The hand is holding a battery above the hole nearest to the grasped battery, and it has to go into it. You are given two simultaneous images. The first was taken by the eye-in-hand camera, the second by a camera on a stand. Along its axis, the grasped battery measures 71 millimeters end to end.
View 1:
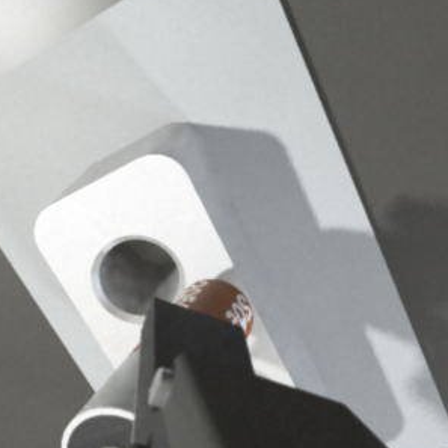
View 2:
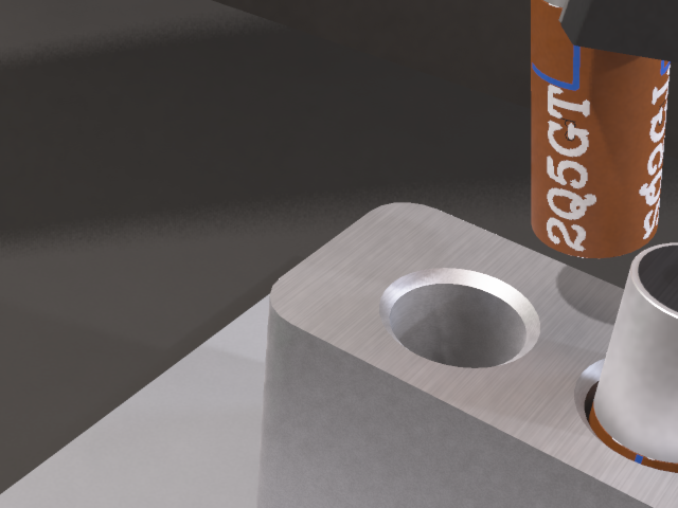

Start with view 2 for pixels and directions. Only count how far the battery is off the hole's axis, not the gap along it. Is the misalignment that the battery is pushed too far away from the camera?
Yes
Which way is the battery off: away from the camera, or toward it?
away
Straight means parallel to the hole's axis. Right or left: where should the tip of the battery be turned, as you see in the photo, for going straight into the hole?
left
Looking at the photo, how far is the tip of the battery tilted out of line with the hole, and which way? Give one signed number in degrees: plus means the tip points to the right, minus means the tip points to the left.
10°
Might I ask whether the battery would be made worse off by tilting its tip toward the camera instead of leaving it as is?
No
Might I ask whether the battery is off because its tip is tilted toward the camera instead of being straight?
No
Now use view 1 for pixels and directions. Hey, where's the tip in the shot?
[213, 316]
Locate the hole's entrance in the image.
[137, 281]
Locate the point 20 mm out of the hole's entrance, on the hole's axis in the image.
[124, 310]
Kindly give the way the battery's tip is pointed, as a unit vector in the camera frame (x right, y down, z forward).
[0.29, -0.41, 0.86]
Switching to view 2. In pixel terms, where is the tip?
[593, 223]
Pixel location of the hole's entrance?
[459, 315]
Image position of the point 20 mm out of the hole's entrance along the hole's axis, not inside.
[477, 217]
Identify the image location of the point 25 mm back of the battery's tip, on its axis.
[598, 93]
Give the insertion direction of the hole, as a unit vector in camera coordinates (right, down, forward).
[-0.09, 0.82, 0.57]
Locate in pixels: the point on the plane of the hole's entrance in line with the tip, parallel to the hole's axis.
[575, 295]
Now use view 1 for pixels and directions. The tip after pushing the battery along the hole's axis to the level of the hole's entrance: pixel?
[217, 293]
